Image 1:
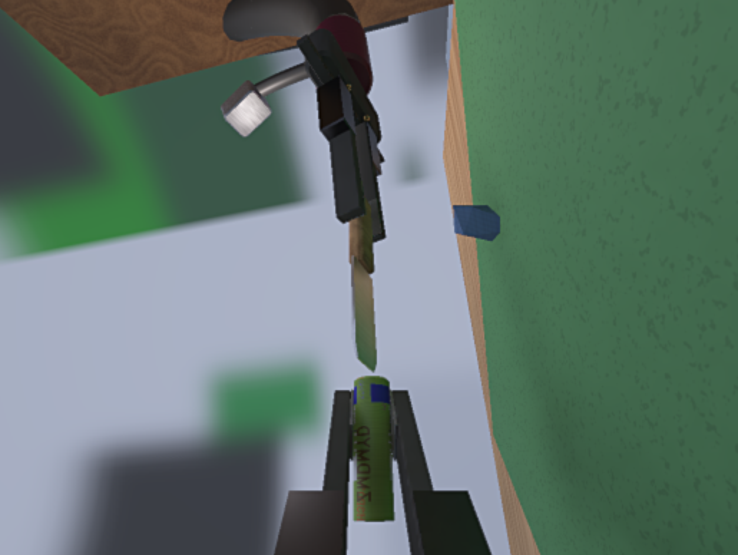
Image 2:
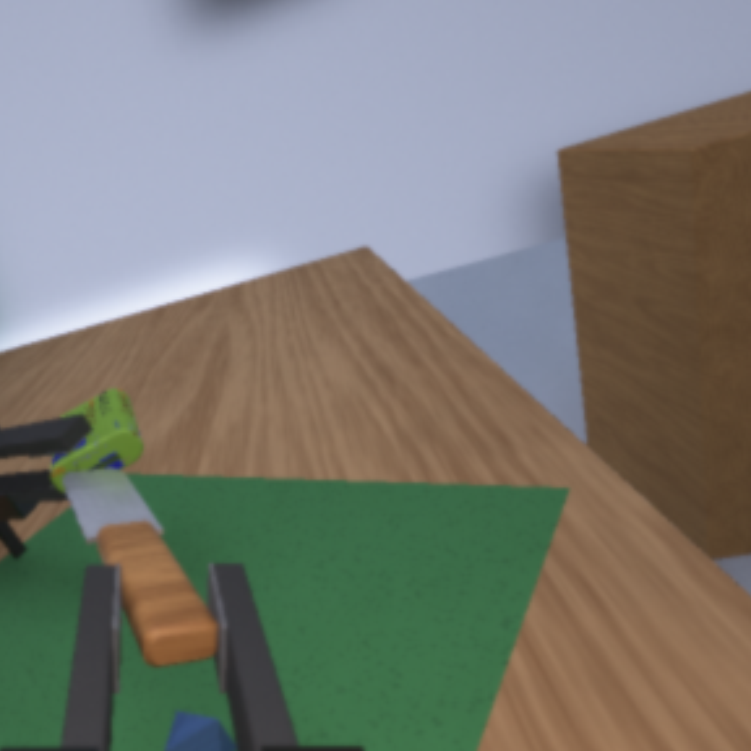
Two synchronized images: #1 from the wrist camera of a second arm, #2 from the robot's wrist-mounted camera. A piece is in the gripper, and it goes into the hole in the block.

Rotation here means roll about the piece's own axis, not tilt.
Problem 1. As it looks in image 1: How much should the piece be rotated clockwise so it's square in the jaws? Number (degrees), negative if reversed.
-1
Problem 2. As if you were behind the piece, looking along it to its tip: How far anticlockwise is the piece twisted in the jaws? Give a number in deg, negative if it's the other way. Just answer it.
1
